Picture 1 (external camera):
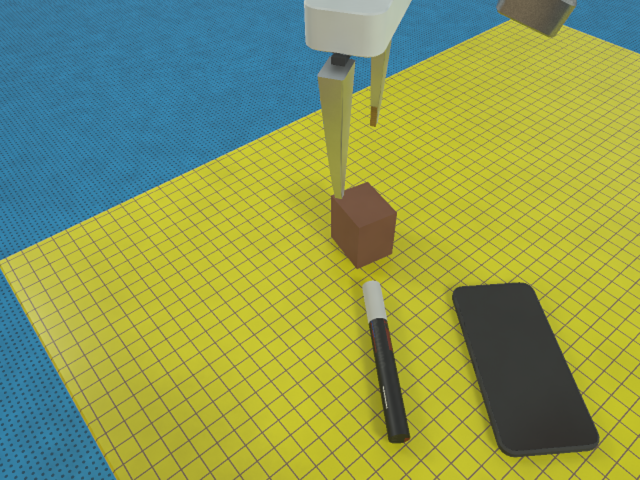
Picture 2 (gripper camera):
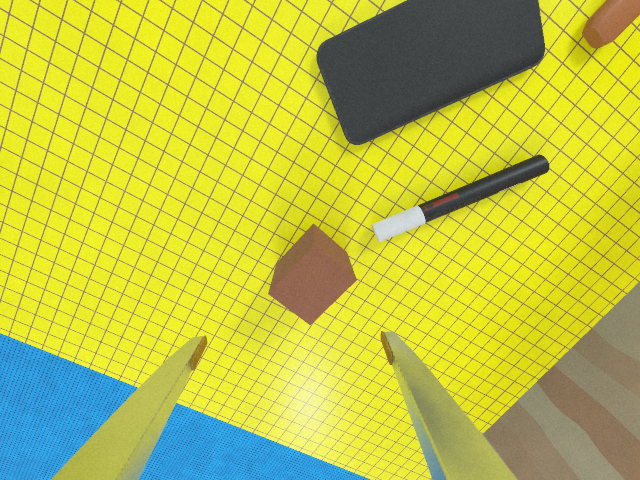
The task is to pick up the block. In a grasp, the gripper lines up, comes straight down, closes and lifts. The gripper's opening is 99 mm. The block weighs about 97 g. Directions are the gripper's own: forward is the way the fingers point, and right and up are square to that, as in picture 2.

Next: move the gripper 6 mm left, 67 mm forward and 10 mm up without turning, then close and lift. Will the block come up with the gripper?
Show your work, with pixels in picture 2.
Open fingertips: (227, 272) and (353, 270)
Their height above the table: 29 mm
Way in: clear.
The fingers overlap it by 26 mm from their tips.
Width at the pads: 51 mm
Once gripped, the pads press on it about 25° from head-on.
Weight: about 97 g
Center of mass: (312, 270), 1 mm horizontally from the middle of where it's gripped
The pads can hold that.
Answer: Yes.
